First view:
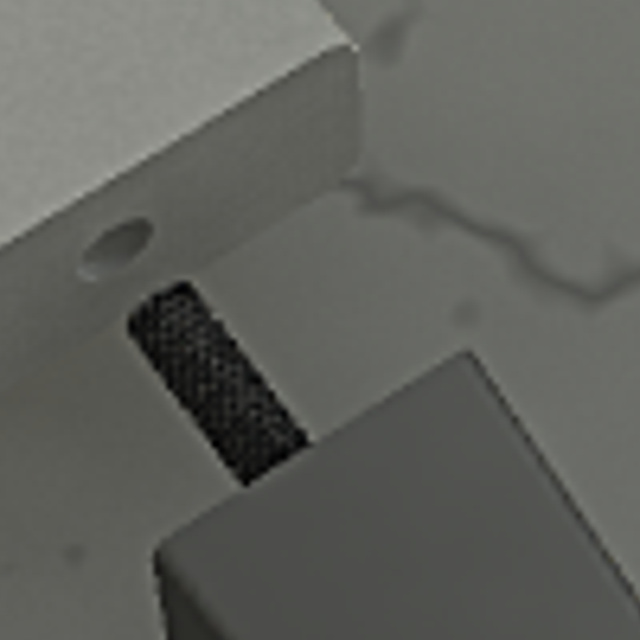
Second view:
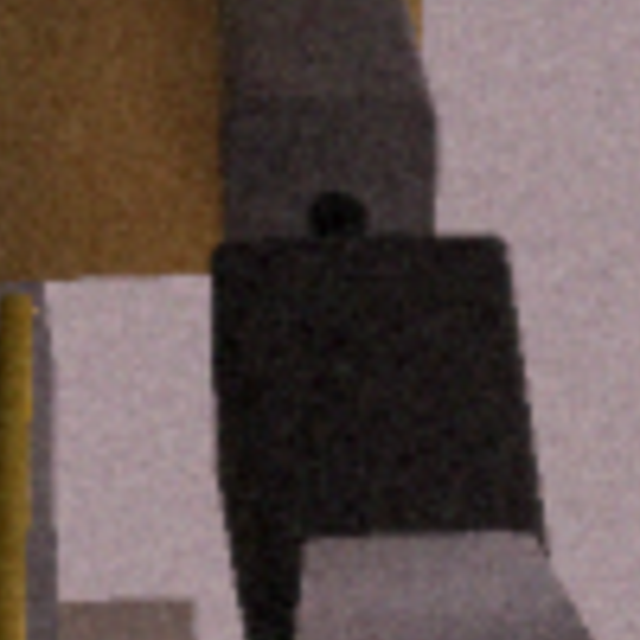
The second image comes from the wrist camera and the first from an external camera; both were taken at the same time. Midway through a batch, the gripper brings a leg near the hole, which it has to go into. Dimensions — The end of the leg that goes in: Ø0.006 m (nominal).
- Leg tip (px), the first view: (158, 306)
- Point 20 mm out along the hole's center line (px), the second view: (352, 327)
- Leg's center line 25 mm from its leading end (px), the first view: (357, 572)
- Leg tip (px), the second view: (340, 249)
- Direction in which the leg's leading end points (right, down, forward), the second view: [0.00, -0.65, 0.76]

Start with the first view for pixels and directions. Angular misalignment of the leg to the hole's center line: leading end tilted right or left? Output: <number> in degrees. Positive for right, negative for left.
0
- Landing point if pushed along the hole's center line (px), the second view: (335, 220)
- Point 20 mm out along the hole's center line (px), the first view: (270, 457)
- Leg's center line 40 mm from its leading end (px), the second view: (378, 492)
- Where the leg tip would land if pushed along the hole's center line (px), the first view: (115, 249)
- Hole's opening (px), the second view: (335, 220)
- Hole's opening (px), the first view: (115, 249)
